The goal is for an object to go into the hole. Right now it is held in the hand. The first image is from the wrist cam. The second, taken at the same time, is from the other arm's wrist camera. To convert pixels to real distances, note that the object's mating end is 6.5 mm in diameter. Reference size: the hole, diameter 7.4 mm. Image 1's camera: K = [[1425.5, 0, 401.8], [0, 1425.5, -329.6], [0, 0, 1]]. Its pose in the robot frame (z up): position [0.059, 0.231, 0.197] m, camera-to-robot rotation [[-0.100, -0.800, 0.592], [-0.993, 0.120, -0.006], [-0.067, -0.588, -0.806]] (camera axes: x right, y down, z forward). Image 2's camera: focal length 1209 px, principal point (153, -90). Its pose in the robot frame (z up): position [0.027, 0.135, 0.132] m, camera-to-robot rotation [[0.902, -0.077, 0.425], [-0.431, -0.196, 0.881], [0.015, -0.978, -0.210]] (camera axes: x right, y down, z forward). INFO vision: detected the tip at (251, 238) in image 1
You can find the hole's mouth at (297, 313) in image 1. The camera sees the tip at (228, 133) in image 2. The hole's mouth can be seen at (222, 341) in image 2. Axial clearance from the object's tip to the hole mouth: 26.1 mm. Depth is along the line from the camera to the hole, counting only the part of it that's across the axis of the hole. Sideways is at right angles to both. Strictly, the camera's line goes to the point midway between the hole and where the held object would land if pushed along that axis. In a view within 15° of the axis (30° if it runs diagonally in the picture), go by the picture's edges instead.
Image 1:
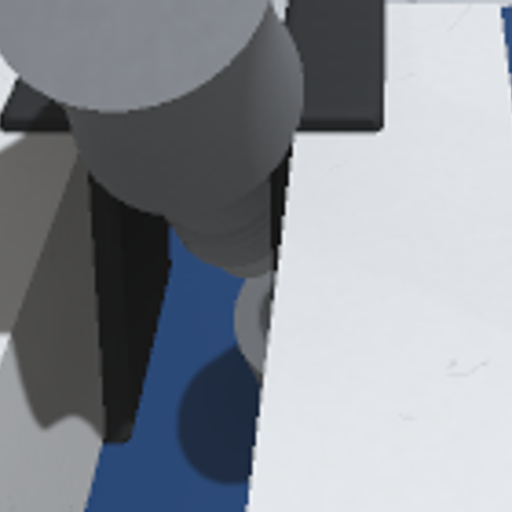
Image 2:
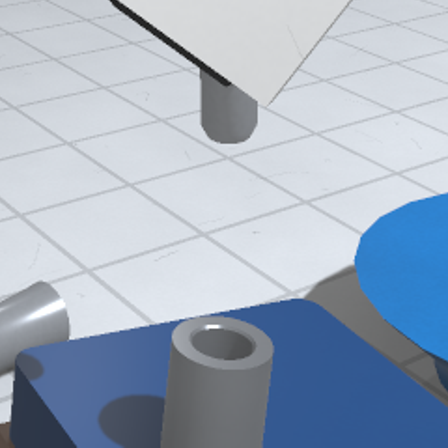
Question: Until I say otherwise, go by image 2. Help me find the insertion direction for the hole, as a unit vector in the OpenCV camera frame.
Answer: [-0.09, 0.98, 0.17]
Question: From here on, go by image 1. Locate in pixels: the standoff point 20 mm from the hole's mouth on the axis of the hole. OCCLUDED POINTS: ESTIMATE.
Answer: (265, 238)
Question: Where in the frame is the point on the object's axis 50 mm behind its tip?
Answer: (164, 41)
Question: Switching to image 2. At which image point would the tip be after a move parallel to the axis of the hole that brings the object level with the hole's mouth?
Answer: (205, 343)
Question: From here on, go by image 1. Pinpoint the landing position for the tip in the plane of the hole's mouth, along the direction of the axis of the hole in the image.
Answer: (295, 337)
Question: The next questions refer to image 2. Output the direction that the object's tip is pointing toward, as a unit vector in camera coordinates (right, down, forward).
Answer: [0.02, 0.96, 0.29]
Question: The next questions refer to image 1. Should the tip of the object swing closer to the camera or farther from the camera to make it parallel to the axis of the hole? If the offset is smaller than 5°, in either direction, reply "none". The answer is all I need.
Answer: closer
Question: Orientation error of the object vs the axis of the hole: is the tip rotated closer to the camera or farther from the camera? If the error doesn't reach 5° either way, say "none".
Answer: farther
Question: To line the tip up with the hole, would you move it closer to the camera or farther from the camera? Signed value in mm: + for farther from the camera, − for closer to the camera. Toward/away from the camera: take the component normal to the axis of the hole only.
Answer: 1.9
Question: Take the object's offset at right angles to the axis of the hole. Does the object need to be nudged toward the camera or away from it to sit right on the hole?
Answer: Away from it
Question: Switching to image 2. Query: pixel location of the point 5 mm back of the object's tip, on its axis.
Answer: (228, 93)
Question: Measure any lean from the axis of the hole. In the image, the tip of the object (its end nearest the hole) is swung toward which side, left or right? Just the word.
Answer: right
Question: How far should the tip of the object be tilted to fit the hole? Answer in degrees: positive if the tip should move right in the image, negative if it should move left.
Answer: -6°
